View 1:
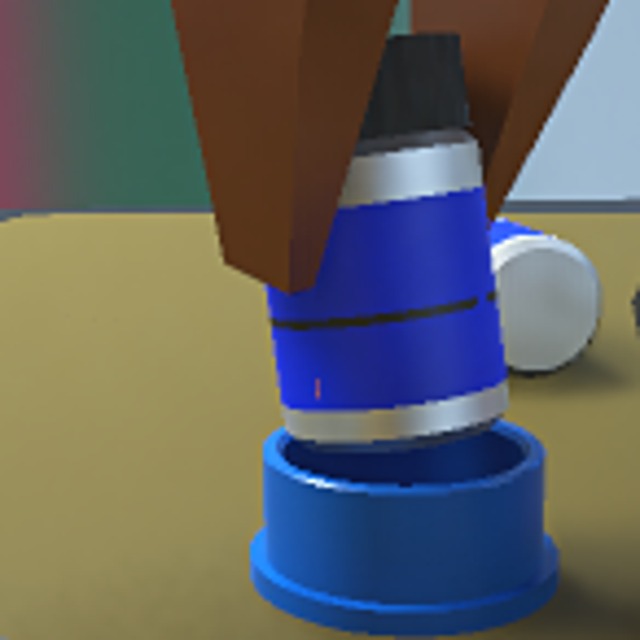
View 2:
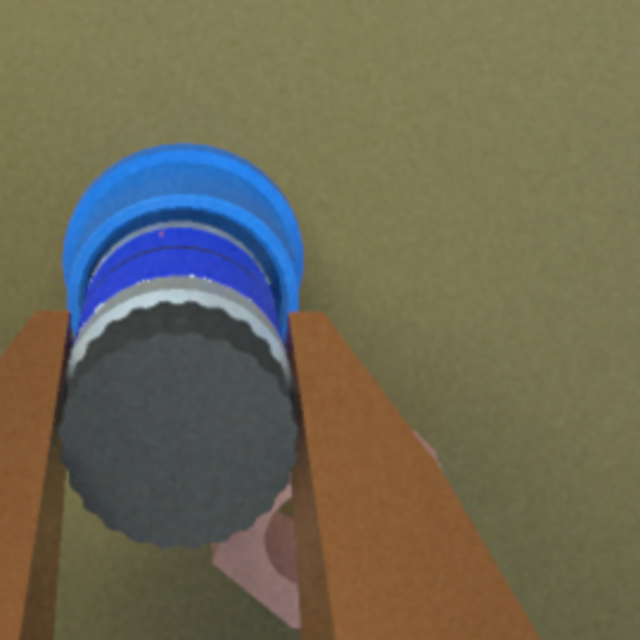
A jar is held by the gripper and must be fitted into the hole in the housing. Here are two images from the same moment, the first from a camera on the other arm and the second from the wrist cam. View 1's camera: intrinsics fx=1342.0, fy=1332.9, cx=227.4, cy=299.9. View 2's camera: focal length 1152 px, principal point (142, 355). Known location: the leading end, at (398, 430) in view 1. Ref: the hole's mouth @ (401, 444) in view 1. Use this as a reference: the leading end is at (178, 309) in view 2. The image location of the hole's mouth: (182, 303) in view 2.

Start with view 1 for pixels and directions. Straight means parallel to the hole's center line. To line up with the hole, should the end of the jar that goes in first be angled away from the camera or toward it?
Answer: away
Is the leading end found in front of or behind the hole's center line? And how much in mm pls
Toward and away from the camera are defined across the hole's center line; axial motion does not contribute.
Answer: 0 mm
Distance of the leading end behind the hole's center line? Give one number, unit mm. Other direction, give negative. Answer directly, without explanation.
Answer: 0
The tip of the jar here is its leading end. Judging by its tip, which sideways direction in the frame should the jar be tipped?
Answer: Left
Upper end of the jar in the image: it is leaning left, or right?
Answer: left
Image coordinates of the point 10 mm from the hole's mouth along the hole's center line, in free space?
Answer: (401, 373)
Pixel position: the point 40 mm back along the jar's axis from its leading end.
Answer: (360, 134)
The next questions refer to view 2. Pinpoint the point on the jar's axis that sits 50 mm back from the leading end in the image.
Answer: (178, 441)
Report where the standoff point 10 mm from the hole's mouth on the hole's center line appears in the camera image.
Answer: (182, 333)
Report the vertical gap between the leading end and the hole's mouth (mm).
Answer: 2 mm
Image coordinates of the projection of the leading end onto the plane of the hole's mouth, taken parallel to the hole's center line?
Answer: (178, 303)
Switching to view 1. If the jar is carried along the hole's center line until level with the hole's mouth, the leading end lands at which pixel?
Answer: (398, 445)
